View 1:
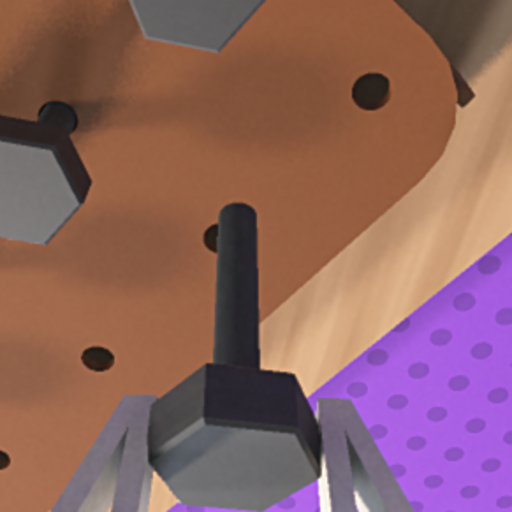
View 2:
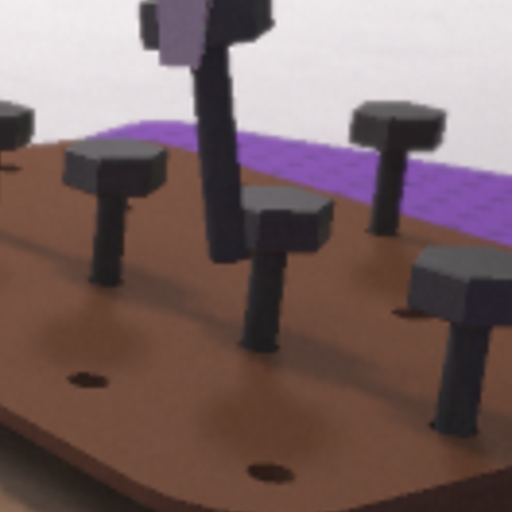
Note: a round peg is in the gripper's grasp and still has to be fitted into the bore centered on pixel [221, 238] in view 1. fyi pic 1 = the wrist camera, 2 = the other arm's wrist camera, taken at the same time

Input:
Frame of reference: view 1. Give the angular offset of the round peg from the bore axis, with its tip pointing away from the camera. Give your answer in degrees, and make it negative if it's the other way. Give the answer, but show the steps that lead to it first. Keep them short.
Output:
If it were straight, the round peg would be seen about 31° from end-on
It's seen about 41° from end-on
Its tail end leans 41 - 31 = 10° away from the camera, so its tip points toward the camera
So: -10
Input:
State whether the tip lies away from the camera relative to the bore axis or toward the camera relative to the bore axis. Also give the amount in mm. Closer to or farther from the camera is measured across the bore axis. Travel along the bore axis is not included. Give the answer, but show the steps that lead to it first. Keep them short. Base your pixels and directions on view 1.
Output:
View 1: tip at (237, 214), bore at (221, 238)
View 2: tip at (228, 259), bore at (88, 380)
Let g be the gap along the axis, d the offset away from view 1's camera, and s the offset to the right in view 1
s ≈ 2.4 mm
In view 1 it looks -3.6 mm out along the axis: 0.54 g + 0.84 d - 0.01 s = -3.6
In view 2 it looks 19.6 mm out along the axis: 0.93 g + 0.07 d - 0.35 s = 19.6
Solving: g = 23.4 mm, d = -19.3 mm
So: 19.3 mm toward
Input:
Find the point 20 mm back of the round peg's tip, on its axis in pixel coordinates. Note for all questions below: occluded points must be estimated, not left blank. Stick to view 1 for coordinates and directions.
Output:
(236, 321)
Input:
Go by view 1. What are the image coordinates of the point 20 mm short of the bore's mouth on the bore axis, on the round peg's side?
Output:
(216, 306)
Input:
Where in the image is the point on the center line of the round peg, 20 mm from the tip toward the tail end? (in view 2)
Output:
(216, 127)
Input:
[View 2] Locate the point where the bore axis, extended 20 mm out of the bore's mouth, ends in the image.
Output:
(98, 259)
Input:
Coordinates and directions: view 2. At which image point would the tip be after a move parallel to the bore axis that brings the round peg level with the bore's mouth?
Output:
(212, 406)
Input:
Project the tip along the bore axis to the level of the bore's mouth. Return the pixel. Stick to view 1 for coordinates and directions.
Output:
(240, 144)
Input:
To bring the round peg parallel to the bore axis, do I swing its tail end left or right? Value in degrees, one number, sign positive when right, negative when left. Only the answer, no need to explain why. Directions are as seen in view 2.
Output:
10
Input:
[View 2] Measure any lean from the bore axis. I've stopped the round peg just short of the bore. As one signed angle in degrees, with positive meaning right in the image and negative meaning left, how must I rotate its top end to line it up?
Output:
10°
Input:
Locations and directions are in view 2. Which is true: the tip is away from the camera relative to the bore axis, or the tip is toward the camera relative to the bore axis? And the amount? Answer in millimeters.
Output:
5.3 mm toward
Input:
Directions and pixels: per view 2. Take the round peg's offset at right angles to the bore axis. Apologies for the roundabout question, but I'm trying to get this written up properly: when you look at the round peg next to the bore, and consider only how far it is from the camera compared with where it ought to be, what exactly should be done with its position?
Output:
Move it farther from the camera
